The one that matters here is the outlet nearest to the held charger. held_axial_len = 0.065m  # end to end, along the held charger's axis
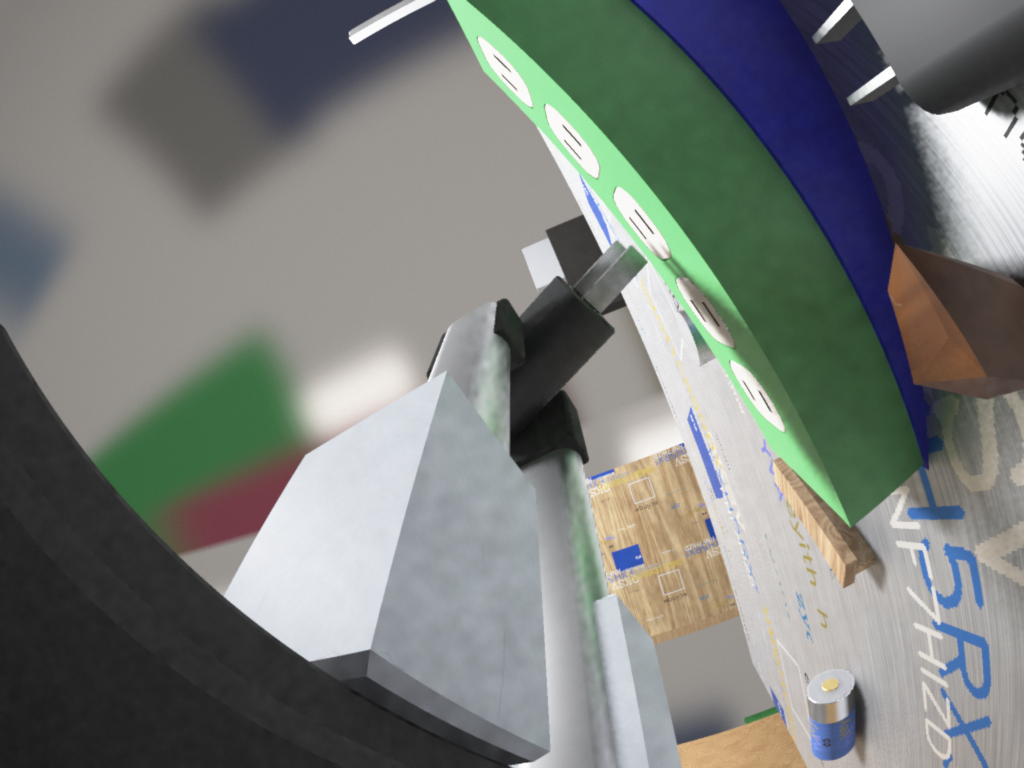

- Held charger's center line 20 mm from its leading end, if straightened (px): [574, 293]
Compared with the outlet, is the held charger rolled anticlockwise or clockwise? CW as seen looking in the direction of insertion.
Clockwise
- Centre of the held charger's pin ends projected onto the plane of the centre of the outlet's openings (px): [647, 238]
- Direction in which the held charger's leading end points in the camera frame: [0.66, -0.71, -0.26]
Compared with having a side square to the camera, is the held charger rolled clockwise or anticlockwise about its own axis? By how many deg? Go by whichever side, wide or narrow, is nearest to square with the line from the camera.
18° clockwise
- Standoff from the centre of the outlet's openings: 5.2 mm
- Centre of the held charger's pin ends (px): [632, 249]
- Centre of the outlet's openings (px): [640, 225]
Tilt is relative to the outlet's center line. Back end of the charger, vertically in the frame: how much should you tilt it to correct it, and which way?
10°, up
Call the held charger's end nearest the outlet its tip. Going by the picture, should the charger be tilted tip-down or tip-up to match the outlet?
tip-down
